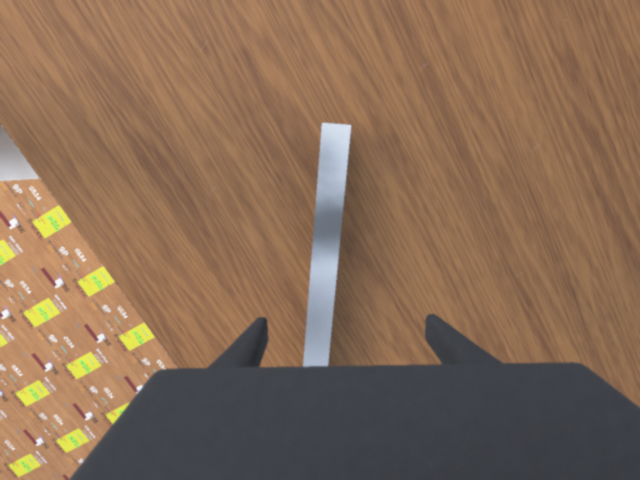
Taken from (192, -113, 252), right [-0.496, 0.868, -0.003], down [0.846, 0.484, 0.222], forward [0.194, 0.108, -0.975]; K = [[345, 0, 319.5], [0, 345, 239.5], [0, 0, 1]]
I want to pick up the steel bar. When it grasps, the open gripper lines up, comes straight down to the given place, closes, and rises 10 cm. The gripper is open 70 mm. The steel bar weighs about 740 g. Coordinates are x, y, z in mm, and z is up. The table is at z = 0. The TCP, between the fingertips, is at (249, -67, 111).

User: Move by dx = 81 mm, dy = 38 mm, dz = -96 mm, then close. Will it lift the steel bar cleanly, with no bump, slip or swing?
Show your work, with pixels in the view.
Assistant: Open fingertips: (281, 376) and (371, 375)
Their height above the table: 15 mm
Way in: clear.
The fingers overlap it by 12 mm from their tips.
Width at the pads: 18 mm
Once gripped, the pads press on it head-on.
Weight: about 740 g
Center of mass: (323, 266), 88 mm horizontally from the middle of where it's gripped
That's more twist than the pads can resist.
Answer: No
